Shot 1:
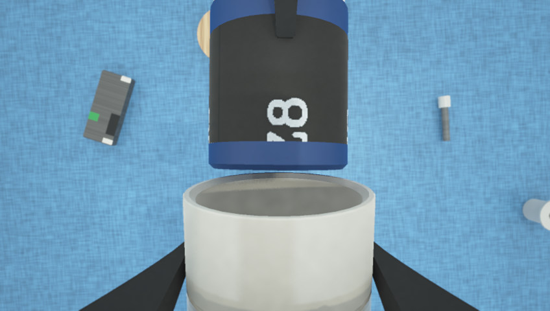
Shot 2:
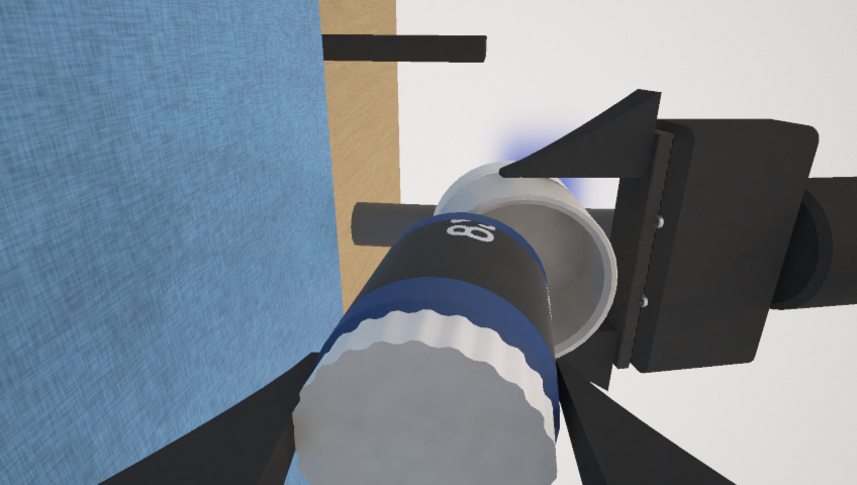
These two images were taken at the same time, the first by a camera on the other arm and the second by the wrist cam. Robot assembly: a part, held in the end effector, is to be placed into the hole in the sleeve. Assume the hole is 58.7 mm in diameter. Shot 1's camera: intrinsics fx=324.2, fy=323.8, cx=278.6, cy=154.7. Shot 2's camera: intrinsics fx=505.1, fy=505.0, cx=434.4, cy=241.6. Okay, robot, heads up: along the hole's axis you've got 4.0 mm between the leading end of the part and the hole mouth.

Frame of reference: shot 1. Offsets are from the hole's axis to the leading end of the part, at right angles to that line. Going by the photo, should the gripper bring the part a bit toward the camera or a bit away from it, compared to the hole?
A bit toward the camera, 20.4 mm.
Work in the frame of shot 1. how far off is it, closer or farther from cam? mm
farther, 20.4 mm
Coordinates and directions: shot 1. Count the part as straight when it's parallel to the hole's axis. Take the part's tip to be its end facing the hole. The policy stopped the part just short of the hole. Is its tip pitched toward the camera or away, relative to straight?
Its tip is pitched toward the camera.
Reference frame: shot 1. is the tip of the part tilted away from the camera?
no
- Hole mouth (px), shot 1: x=279, y=188
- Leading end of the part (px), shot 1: x=277, y=168
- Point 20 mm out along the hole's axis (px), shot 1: x=279, y=133
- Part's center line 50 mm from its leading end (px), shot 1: x=278, y=50
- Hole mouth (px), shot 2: x=521, y=285
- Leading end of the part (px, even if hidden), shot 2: x=462, y=290
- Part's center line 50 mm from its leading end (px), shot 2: x=440, y=376
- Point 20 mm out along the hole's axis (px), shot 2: x=529, y=314
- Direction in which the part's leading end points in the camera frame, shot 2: [0.17, -0.35, 0.92]
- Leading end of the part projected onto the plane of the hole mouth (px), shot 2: x=462, y=285
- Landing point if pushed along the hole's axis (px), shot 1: x=277, y=177
